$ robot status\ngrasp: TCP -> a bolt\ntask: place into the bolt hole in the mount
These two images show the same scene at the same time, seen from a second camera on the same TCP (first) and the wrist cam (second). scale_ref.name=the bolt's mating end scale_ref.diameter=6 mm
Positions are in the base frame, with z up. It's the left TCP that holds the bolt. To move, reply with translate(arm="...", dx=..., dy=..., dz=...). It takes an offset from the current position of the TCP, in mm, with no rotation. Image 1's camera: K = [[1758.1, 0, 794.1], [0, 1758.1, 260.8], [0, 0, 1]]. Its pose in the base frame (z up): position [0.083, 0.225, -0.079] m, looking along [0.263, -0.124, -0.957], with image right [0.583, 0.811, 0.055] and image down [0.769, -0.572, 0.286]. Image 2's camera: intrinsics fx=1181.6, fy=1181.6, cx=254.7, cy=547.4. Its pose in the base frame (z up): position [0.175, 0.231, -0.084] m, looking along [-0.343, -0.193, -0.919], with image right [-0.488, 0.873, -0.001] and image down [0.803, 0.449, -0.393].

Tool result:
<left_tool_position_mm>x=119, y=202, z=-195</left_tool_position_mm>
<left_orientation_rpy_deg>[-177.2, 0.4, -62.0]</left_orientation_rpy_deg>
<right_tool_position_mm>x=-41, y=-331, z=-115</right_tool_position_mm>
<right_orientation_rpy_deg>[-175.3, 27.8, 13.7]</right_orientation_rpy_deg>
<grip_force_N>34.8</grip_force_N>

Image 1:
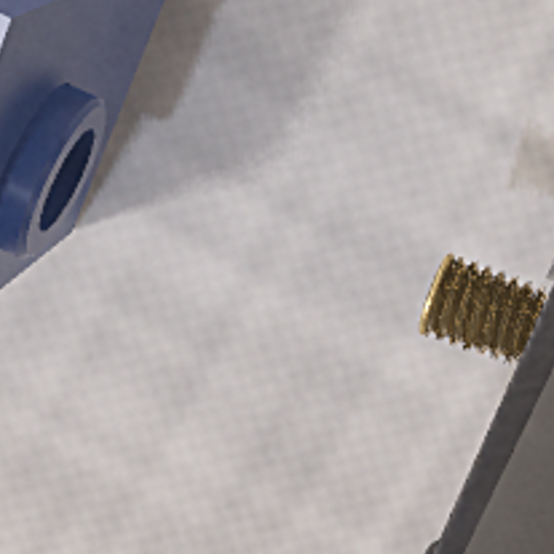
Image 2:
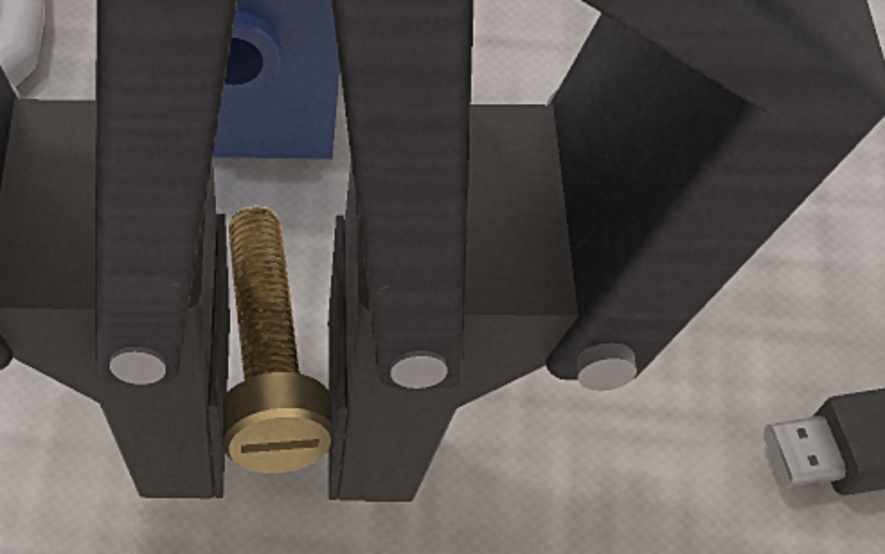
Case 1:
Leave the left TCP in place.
translate(arm="left", dx=0, dy=0, dz=0)
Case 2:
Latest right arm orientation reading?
[-175.3, 27.8, 13.7]
